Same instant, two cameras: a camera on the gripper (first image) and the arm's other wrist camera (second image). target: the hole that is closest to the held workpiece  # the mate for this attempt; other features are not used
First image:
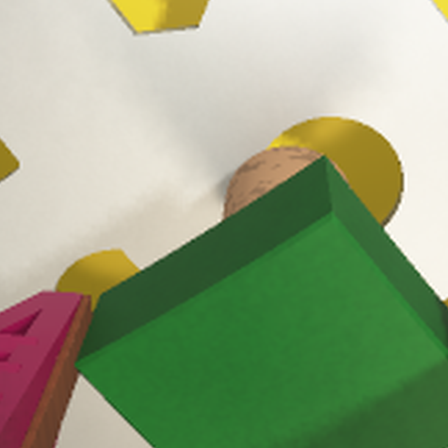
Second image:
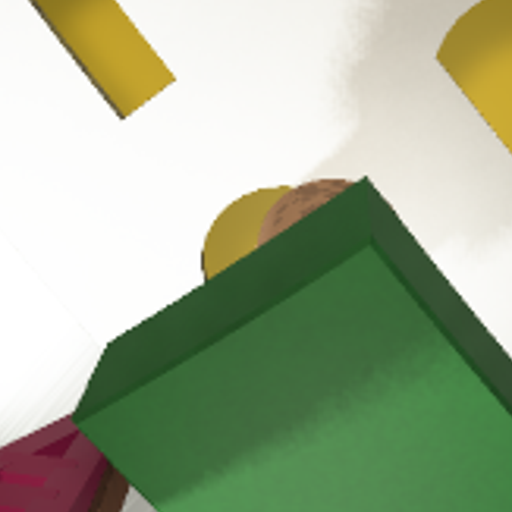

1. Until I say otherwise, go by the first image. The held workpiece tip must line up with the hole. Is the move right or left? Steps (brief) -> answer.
Tip at (289, 204), hole at (329, 186)
Gap along the axis ≈ 0.3 mm
Pushed straight in, it lands at (289, 203)
Its miss has a component of 41.6 px left
Scale that way ≈ 6.71 px/mm
Offset = 41.6 / 6.71 = 6.2 mm
So: right
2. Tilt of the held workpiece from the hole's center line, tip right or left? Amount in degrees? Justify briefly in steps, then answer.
Tip at (289, 204)
50 mm back along its center line: (292, 402)
If it were straight, that would be at (295, 407)
The difference has a component of 2.6 px left
At about 10.35 px/mm, that's 2.6 / 10.35 = 0.3 mm
Its tail end leans asin(0.3 / 50) = 0° that way
So: 0 degrees
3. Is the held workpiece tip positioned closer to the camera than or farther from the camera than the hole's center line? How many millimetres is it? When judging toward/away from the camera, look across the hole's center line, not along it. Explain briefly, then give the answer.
The first image: tip at (289, 204), hole at (329, 186)
The second image: tip at (332, 247), hole at (286, 265)
Let g be the gap along the axis, d the offset away from the first image's camera, and s the offset to the right in the first image
s ≈ -6.2 mm
In the first image it looks 1.9 mm out along the axis: 0.4 g + 0.91 d + 0.05 s = 1.9
In the second image it looks -3.3 mm out along the axis: 0.39 g - 0.9 d + 0.22 s = -3.3
Solving: g = 0.3 mm, d = 2.3 mm
So: farther, 2.3 mm
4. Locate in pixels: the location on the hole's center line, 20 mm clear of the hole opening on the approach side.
(338, 247)
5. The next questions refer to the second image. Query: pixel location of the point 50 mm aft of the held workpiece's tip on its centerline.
(327, 466)
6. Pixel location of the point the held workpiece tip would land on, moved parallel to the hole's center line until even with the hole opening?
(332, 246)
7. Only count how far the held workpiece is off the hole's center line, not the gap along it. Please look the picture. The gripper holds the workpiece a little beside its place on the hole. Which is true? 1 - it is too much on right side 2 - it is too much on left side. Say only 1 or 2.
1
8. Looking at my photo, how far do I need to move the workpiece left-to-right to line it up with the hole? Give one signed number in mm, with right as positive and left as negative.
-5.7 mm
